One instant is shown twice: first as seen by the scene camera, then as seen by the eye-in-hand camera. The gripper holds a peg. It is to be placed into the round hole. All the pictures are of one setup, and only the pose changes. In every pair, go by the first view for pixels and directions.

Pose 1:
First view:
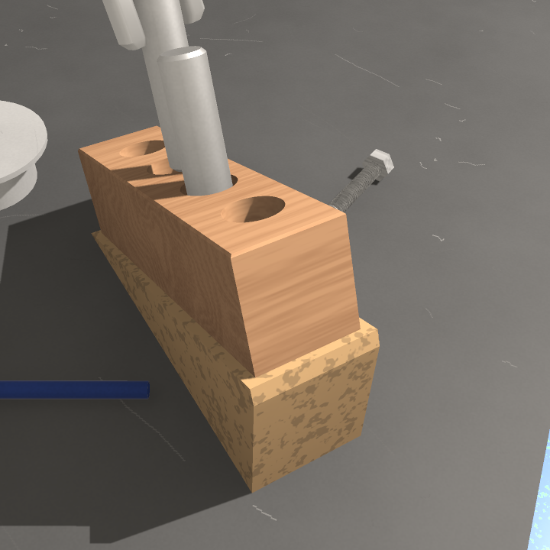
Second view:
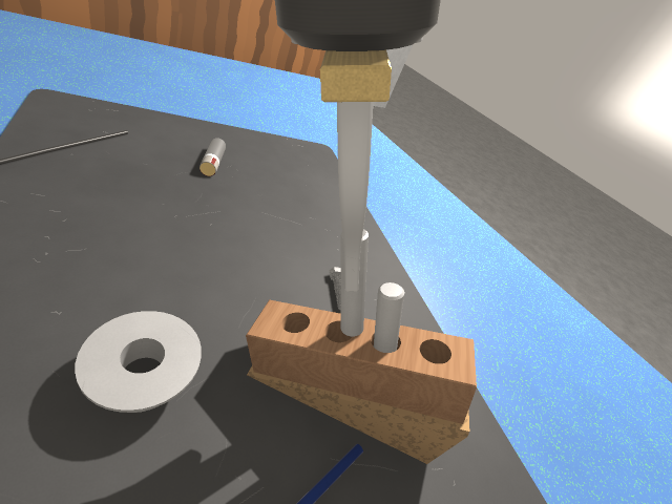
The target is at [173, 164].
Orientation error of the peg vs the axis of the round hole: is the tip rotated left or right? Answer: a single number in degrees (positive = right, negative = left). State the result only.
0
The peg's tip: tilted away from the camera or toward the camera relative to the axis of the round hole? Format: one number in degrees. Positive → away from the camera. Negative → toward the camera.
0
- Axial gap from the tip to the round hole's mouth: 0.1 mm

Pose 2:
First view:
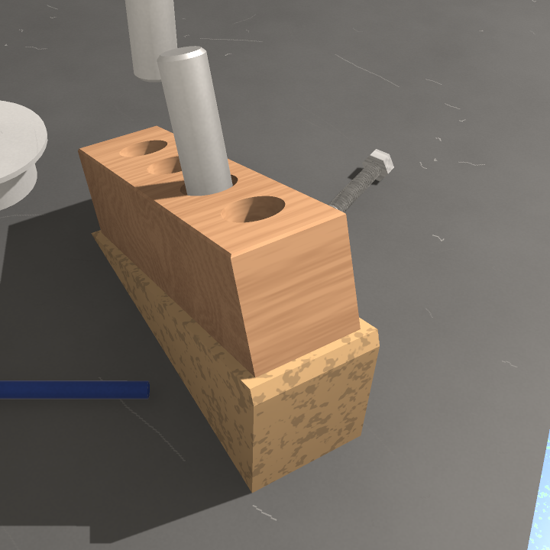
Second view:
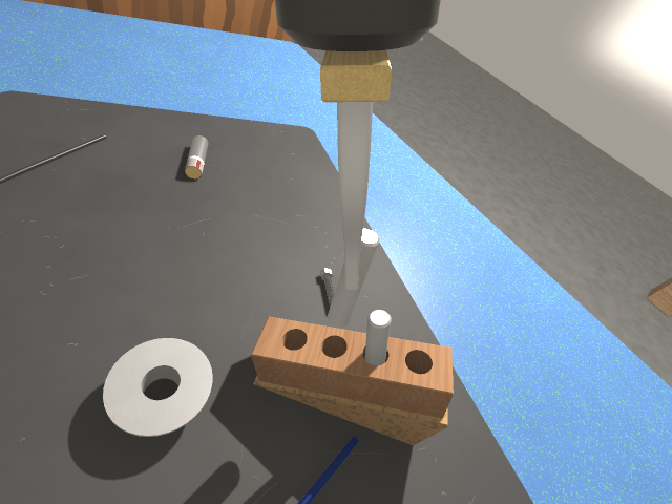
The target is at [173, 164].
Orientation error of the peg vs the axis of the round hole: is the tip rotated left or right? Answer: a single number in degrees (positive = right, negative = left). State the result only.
-7
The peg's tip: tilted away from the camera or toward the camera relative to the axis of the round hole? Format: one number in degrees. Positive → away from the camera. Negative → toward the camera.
11
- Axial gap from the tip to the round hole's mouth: 24.5 mm

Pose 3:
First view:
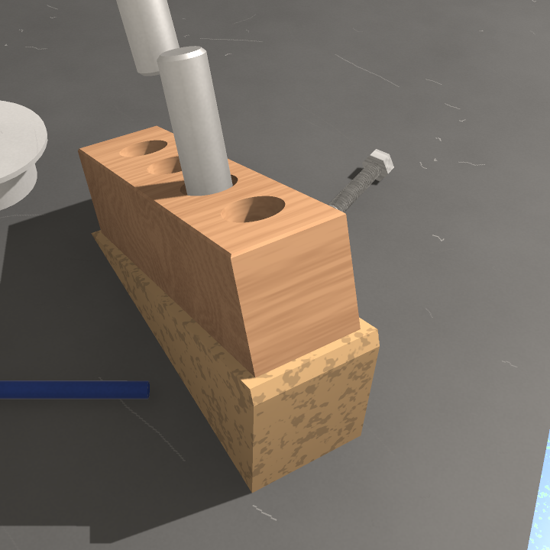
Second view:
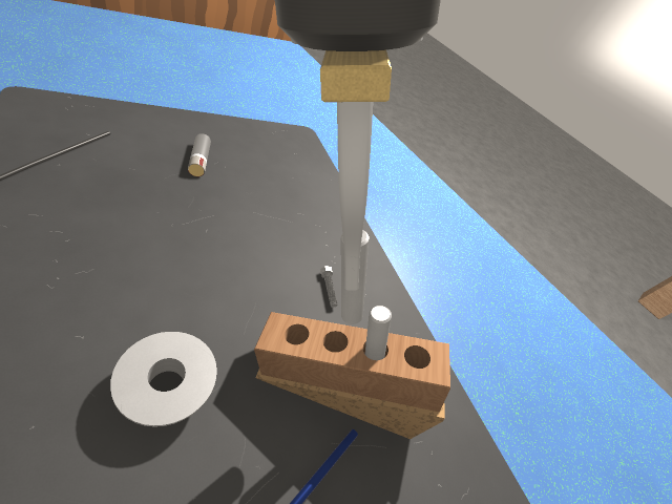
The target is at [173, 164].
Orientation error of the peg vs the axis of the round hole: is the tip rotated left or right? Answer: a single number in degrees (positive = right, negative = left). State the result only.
3
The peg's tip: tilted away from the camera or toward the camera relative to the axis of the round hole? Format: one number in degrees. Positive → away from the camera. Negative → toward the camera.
1
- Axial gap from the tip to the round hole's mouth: 26.7 mm

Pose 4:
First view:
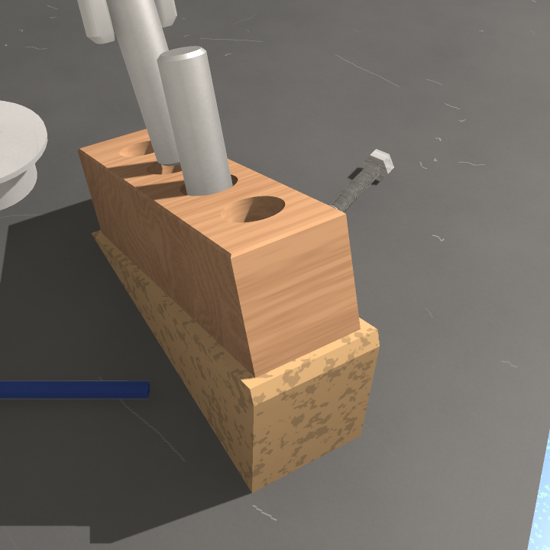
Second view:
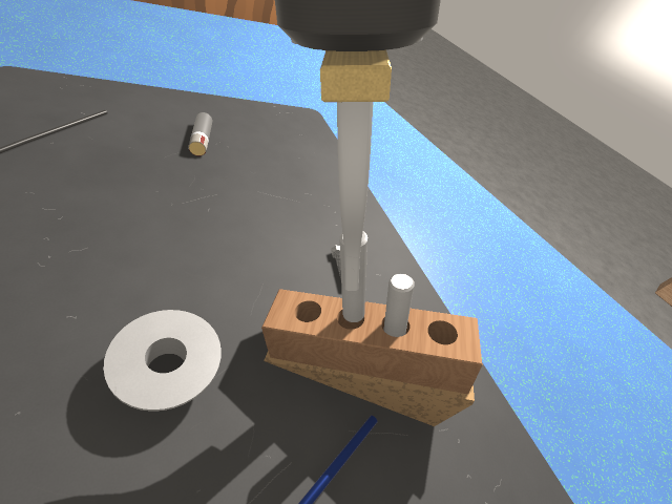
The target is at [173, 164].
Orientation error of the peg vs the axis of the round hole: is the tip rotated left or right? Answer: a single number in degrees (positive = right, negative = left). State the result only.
4
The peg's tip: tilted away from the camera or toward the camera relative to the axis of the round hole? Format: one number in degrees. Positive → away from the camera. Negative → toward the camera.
2
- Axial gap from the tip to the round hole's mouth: 1.6 mm
